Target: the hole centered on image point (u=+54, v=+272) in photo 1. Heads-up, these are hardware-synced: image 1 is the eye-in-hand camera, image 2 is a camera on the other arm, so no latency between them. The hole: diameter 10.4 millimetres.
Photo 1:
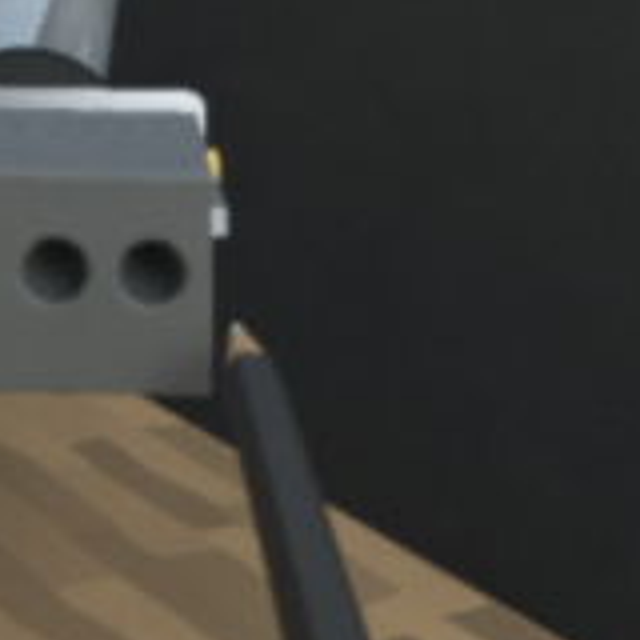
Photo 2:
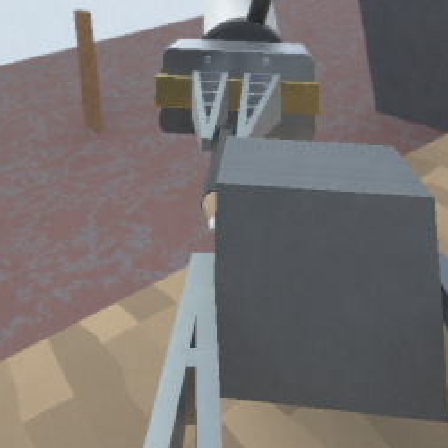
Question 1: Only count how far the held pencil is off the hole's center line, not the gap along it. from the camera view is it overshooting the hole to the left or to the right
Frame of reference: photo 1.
to the right

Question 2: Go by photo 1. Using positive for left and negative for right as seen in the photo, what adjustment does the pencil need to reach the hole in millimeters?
+27.5 mm

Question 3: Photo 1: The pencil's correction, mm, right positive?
-27.5 mm

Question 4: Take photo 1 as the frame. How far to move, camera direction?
9.5 mm toward the camera.
